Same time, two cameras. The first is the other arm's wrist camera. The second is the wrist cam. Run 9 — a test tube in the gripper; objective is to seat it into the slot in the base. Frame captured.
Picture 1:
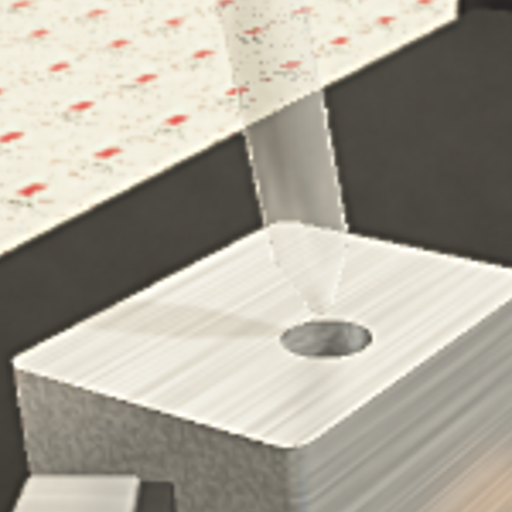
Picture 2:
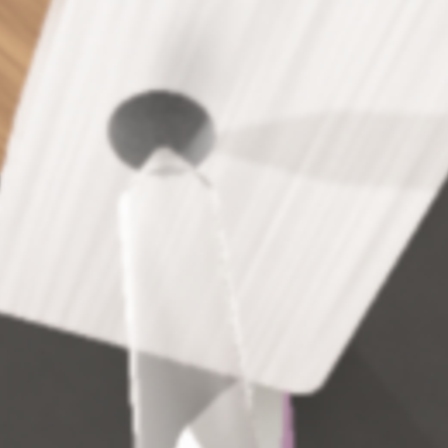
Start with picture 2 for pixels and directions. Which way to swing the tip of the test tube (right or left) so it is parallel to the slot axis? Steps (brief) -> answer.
Tip at (164, 157)
30 mm back along its center line: (182, 317)
If it were straight, that would be at (146, 335)
The difference has a component of 34.0 px right
At about 9.6 px/mm, that's 34.0 / 9.6 = 3.5 mm
Its tail end leans asin(3.5 / 30) = 7° that way, so its tip points left
Answer: Right

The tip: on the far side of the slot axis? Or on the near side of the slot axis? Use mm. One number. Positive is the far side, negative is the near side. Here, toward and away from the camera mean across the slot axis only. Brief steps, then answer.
Picture 2: tip at (164, 157), slot at (161, 134)
Picture 1: tip at (322, 311), slot at (326, 338)
Let g be the gap along the axis, d the offset away from picture 2's camera, and s the offset to the right in picture 2
s ≈ 0.7 mm
In picture 2 it looks 2.8 mm out along the axis: 0.61 g + 0.79 d = 2.8
In picture 1 it looks 3.9 mm out along the axis: 0.91 g + 0.38 d + 0.15 s = 3.9
Solving: g = 4.0 mm, d = 0.5 mm
Answer: 0.5

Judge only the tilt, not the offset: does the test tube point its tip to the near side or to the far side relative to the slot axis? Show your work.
If it were straight, the test tube would be seen about 39° from end-on
It's seen about 34° from end-on
Its tail end leans 39 - 34 = 5° to the near side, so its tip points to the far side
Answer: Far side

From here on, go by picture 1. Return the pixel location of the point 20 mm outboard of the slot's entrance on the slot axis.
(321, 206)

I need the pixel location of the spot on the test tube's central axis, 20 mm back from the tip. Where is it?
(296, 181)

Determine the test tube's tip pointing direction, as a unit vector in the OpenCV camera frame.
[0.15, 0.80, 0.58]

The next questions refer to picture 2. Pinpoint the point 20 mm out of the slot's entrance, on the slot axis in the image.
(149, 242)

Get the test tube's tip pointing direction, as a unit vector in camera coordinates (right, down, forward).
[-0.01, -0.56, 0.83]

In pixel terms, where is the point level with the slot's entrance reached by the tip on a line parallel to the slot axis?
(166, 137)

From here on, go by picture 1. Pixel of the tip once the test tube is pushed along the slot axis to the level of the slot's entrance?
(323, 336)

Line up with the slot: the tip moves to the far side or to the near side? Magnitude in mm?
0.7 mm to the near side
